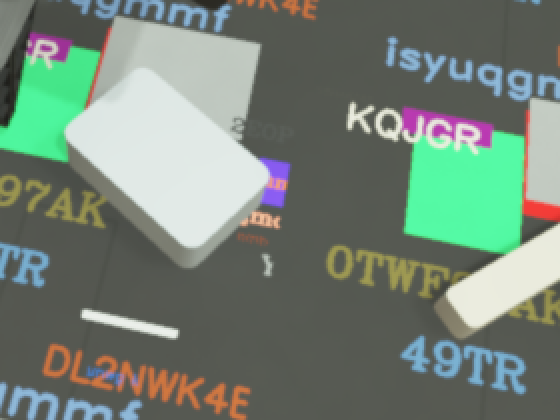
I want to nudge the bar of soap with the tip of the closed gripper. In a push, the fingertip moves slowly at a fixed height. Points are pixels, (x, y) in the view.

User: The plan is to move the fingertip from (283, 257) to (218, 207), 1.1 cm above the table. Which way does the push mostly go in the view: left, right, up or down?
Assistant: left

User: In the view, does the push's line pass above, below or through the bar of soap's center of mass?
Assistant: Through it

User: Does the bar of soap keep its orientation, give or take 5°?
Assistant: Yes
